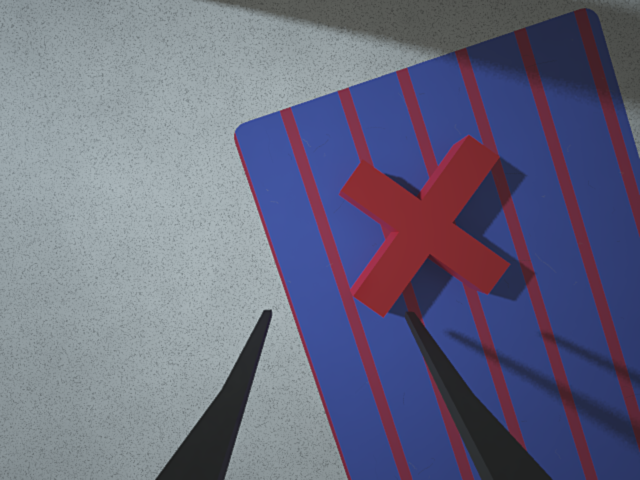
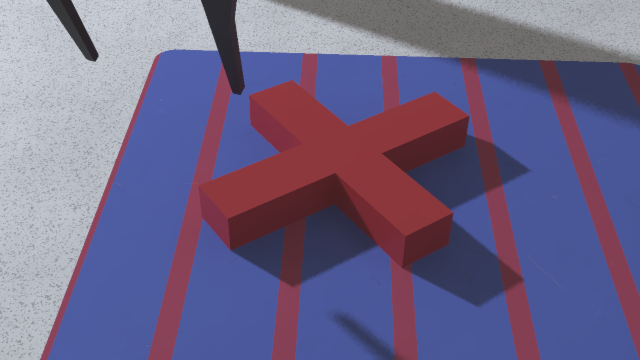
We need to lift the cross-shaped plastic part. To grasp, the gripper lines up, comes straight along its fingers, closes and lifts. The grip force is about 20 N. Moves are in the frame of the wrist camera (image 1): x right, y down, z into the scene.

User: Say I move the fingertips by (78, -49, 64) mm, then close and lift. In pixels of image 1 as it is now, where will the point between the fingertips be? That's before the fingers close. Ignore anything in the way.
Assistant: (427, 229)

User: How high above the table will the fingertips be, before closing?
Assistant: 13 mm

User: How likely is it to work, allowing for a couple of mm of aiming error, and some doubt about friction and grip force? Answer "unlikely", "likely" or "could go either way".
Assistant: likely
